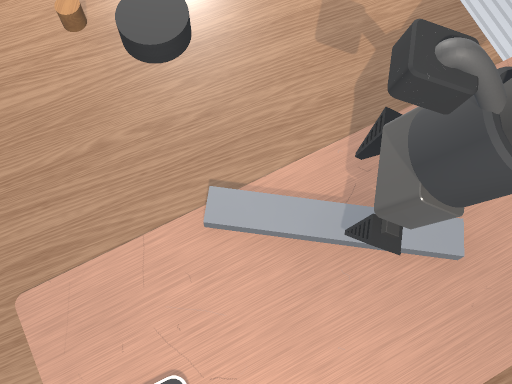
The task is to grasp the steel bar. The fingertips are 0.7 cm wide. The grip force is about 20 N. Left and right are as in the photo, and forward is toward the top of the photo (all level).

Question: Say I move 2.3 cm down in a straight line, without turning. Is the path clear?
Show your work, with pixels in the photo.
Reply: Path of the gripper's tip: [353, 193] to [347, 203]
Height above the table: 2.4 cm to 0.1 cm
After 1.0 cm, a finger hits the steel bar at [349, 239].
Answer: No.
